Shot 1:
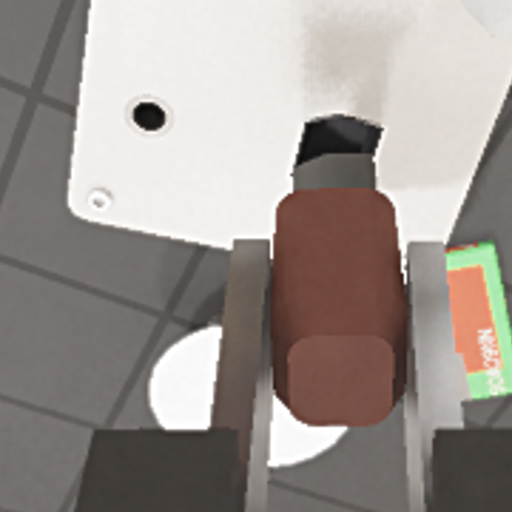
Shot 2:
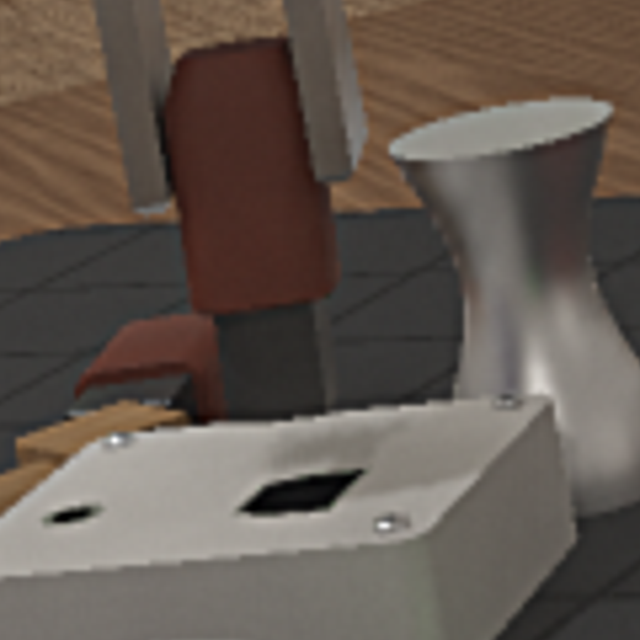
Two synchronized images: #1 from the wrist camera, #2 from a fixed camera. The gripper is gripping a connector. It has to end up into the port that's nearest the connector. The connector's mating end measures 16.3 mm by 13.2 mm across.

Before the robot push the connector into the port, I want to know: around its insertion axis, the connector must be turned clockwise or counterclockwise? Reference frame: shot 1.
Clockwise
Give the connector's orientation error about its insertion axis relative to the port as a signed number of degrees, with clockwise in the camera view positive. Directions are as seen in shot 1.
-15°
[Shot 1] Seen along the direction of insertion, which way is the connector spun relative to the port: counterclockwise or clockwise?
It's spun counterclockwise.
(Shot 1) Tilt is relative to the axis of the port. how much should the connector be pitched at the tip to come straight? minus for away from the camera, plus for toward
+5°
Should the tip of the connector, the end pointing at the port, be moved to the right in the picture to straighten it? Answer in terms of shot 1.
Yes
